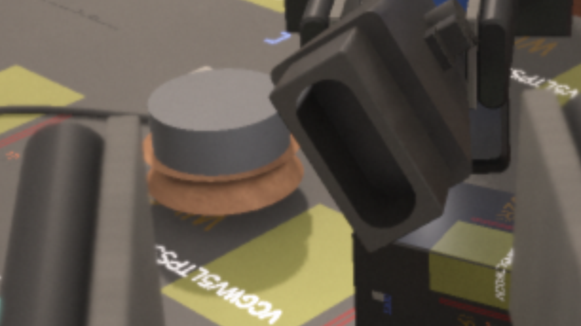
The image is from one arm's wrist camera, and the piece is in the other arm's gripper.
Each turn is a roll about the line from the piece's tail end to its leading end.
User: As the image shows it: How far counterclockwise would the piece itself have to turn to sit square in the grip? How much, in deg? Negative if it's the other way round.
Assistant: -32
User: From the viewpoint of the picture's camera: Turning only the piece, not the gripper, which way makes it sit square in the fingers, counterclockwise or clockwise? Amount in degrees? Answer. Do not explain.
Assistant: clockwise, 32 degrees
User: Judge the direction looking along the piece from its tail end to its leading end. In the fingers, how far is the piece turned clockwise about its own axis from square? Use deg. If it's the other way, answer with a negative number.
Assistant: 32
